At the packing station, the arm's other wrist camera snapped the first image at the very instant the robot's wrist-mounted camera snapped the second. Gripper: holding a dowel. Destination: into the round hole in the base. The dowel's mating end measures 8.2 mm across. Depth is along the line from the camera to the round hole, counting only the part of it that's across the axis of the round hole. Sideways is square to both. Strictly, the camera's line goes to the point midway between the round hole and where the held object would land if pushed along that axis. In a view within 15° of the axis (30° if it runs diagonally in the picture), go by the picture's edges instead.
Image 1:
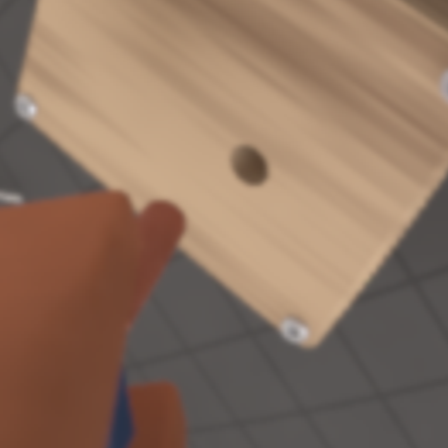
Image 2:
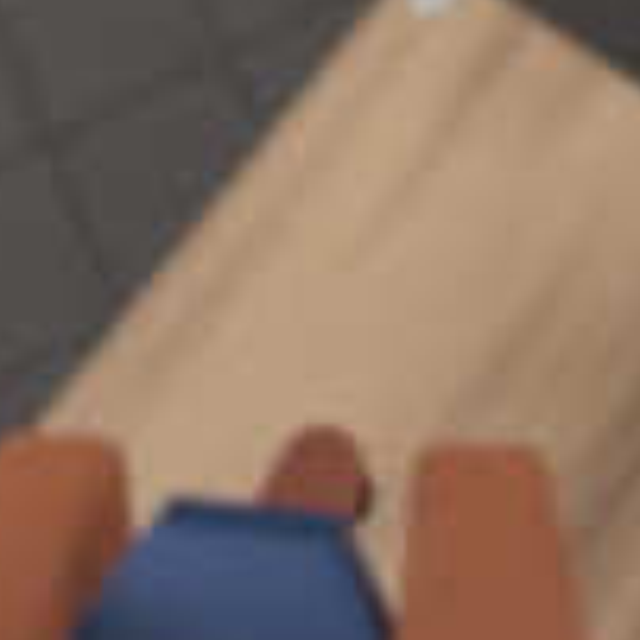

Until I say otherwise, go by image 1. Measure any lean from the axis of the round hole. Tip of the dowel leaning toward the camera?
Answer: No

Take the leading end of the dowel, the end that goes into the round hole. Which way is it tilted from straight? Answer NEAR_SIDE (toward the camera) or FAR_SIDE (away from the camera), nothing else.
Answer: FAR_SIDE

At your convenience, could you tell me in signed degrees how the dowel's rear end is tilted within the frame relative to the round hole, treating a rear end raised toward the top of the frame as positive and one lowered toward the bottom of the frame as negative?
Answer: -11°

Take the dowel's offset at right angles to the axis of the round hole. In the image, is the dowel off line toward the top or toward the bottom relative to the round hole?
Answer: Toward the top

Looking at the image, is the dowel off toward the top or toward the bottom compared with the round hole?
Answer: It's off toward the top of the image.

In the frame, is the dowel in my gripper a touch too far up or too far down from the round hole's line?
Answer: up
